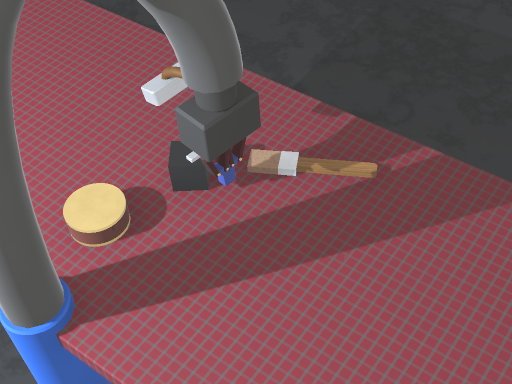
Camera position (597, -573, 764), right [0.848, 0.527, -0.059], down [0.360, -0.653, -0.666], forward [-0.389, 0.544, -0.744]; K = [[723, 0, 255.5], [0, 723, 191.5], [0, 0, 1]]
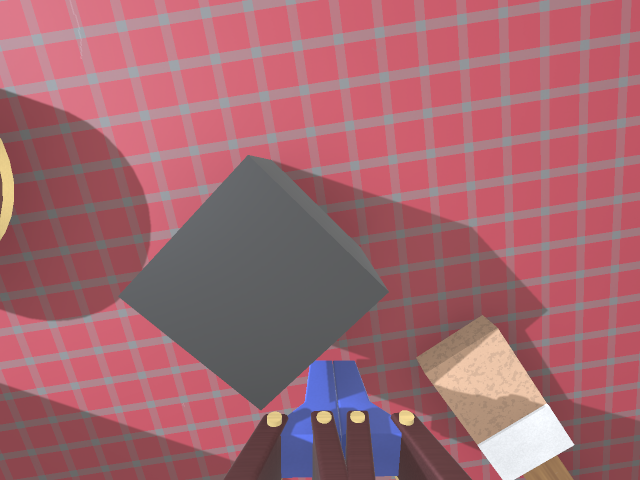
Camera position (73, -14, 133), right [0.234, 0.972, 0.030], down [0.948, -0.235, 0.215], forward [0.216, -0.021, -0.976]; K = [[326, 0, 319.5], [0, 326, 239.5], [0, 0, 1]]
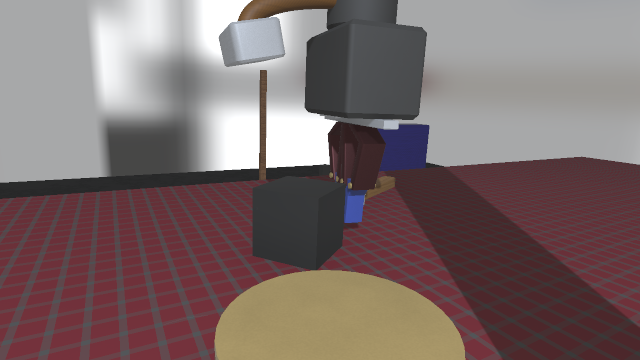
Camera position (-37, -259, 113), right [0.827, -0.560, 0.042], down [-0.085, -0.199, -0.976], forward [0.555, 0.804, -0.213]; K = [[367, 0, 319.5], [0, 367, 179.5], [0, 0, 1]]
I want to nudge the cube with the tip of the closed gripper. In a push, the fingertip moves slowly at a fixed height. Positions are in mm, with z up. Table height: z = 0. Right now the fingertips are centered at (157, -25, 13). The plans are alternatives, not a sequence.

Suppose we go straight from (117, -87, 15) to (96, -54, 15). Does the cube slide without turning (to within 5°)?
No.

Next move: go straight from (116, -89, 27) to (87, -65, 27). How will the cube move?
It slides, and turns clockwise by about 30° (seen from above).

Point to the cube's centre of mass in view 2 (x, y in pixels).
(267, 266)

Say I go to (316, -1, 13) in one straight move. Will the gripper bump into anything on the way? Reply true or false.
false

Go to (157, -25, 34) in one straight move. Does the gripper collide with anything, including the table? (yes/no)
no

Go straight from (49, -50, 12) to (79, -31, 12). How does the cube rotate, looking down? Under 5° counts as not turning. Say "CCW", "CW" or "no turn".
CW

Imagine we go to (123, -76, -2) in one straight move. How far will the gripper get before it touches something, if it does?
About 15 mm

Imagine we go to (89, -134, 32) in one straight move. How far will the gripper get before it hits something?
About 15 mm

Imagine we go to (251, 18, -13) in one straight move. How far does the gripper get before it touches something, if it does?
About 55 mm
